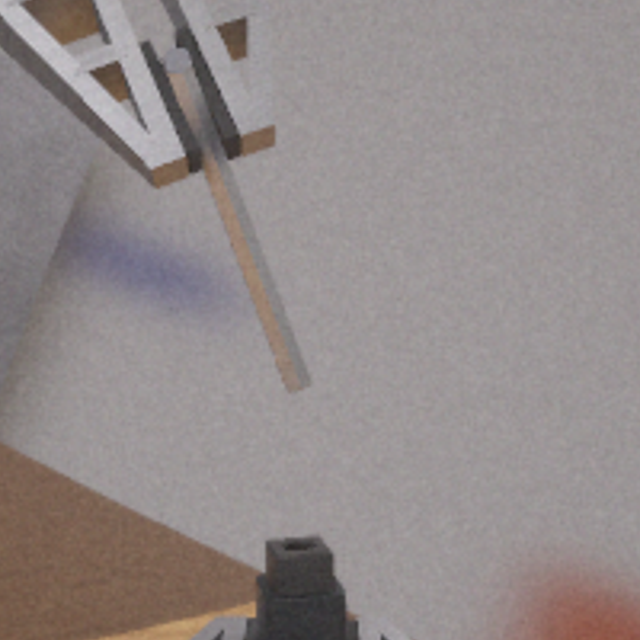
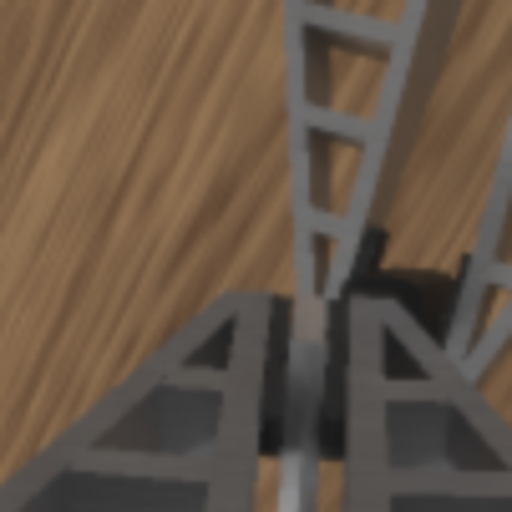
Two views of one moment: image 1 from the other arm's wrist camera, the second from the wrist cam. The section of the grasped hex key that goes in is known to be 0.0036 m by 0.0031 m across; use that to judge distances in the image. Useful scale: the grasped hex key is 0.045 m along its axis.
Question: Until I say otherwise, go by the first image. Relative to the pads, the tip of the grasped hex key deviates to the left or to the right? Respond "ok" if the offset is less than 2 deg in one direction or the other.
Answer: ok

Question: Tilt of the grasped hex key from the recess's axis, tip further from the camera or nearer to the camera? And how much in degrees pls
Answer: 4 deg further

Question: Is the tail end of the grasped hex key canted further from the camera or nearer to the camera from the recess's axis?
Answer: nearer

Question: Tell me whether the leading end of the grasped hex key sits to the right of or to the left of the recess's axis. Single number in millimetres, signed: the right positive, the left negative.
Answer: 0.6

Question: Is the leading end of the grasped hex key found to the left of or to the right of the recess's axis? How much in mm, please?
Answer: 0.6 mm right

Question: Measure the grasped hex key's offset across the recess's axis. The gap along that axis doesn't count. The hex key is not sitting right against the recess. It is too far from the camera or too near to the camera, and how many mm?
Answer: Too near to the camera, by 3.6 mm.

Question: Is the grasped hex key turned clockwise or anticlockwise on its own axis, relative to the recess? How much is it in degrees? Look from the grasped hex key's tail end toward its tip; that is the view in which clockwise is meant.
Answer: Hard to tell from this view: probably between 7 deg clockwise and 35 deg anticlockwise. I'd look again from closer, or from another side.
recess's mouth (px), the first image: (298, 545)
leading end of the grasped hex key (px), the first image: (299, 388)
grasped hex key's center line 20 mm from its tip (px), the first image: (241, 236)
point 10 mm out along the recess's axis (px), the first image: (297, 471)
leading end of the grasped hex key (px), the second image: (309, 308)
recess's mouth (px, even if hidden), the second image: (365, 324)
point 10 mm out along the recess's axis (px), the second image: (339, 331)
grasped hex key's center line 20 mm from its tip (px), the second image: (308, 330)
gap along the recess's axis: 21.3 mm
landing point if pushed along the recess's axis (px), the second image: (368, 295)
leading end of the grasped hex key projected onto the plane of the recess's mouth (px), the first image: (303, 553)

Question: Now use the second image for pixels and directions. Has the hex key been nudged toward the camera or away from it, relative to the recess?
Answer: Toward it

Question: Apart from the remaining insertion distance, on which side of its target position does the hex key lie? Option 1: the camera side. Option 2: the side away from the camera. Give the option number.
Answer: 1
